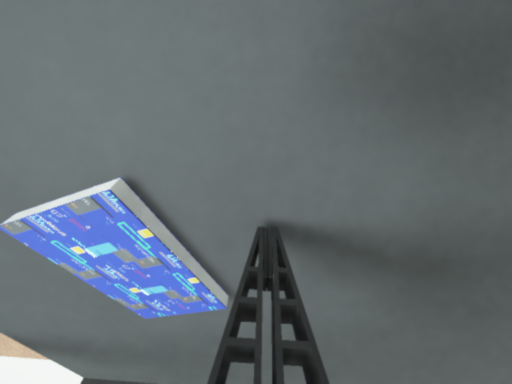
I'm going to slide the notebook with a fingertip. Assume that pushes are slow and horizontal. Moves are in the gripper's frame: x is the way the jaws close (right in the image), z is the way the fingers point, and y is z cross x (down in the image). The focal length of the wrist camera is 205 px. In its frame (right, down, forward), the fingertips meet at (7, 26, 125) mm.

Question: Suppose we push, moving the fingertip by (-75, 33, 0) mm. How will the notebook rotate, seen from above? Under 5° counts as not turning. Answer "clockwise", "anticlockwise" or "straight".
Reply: straight

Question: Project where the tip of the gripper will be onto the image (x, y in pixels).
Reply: (160, 260)
